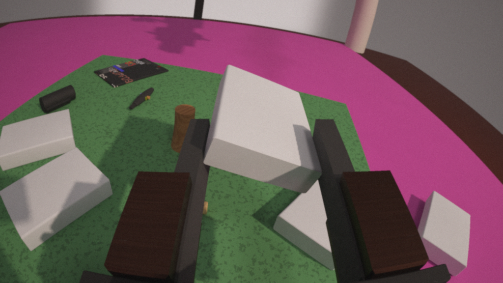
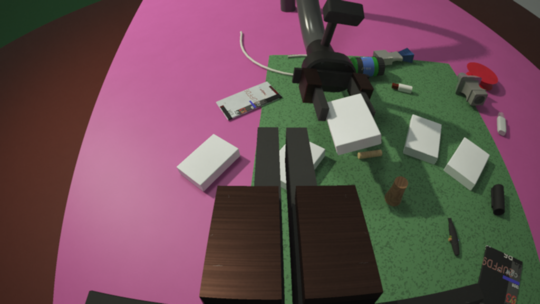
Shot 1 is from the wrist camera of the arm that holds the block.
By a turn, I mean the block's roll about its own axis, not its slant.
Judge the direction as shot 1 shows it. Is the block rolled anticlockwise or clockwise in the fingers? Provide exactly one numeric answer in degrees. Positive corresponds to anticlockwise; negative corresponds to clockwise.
-23
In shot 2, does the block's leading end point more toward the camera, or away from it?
Toward
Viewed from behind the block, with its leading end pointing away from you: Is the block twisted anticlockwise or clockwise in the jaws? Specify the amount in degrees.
23° clockwise
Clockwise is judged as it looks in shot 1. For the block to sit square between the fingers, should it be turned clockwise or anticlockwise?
Anticlockwise
